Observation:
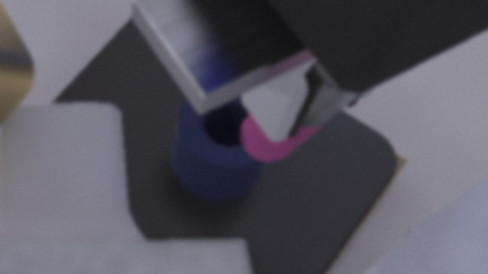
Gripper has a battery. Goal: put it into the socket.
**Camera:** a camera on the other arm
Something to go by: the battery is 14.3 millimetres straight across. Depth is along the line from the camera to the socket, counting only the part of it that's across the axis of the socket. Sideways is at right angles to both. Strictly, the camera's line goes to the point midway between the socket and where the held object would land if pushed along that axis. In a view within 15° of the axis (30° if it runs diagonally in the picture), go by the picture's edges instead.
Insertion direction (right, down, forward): [0.03, 0.42, 0.91]
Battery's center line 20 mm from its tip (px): x=293, y=110
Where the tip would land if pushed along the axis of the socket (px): x=252, y=169
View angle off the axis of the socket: 31 degrees
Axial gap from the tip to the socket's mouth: 20.0 mm
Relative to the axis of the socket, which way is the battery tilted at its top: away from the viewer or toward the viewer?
Toward
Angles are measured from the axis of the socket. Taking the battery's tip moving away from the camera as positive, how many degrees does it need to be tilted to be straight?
-7°
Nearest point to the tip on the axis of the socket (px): x=241, y=86
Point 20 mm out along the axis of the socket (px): x=241, y=86
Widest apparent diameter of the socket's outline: 51 px
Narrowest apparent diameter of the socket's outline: 43 px
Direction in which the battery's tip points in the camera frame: [-0.08, 0.26, 0.96]
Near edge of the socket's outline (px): x=221, y=142
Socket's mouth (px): x=229, y=122
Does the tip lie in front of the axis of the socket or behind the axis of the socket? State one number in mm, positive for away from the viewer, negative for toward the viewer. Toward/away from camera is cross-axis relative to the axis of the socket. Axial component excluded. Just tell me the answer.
-12.4
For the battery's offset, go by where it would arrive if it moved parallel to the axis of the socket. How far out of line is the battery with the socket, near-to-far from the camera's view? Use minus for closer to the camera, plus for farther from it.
-12.4 mm
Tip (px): x=266, y=136
